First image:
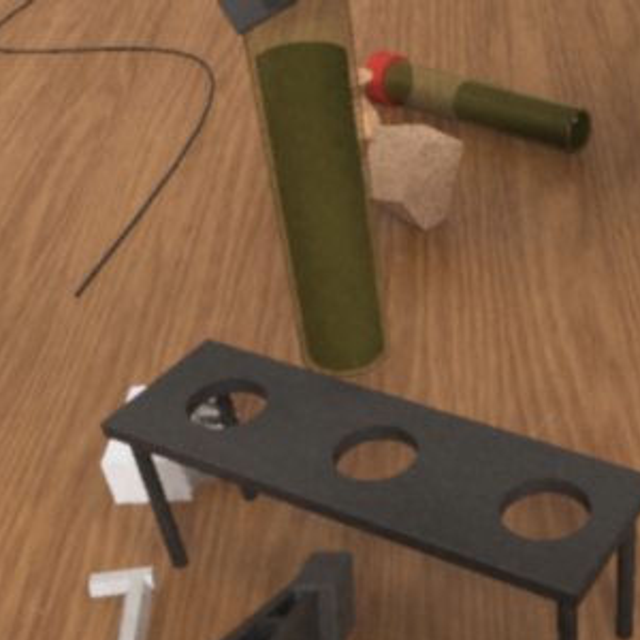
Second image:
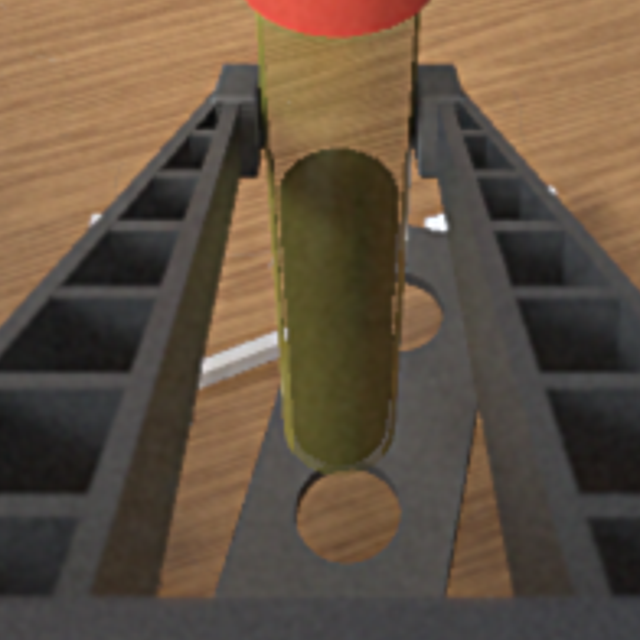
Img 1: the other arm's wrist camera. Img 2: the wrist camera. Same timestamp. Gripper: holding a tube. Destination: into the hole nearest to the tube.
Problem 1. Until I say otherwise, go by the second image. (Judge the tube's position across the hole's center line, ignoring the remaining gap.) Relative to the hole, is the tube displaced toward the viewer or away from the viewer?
Away from the viewer
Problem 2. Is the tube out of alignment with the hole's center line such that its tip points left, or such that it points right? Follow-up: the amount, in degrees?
left, 3°
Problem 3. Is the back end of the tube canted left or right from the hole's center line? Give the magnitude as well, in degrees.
right, 3°
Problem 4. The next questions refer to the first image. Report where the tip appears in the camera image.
(347, 355)
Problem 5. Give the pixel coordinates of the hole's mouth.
(375, 452)
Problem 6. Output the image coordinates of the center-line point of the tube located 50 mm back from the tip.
(316, 155)
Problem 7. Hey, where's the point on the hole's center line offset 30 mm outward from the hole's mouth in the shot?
(359, 357)
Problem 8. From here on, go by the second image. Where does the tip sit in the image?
(339, 424)
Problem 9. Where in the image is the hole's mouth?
(347, 509)
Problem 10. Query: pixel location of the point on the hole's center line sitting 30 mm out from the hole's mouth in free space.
(339, 439)
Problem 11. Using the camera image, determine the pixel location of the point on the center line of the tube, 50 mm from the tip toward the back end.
(339, 273)
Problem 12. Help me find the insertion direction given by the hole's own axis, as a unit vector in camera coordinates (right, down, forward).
[0.06, 0.74, 0.67]
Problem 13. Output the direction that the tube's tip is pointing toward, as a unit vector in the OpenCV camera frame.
[0.00, 0.74, 0.67]
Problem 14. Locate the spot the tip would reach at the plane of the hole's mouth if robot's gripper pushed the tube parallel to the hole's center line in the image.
(348, 495)
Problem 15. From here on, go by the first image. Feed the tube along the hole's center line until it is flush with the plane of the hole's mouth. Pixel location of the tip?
(364, 450)
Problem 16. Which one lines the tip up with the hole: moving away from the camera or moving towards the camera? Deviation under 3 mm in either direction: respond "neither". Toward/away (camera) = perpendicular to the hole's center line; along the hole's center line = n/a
neither
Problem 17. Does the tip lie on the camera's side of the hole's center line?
no
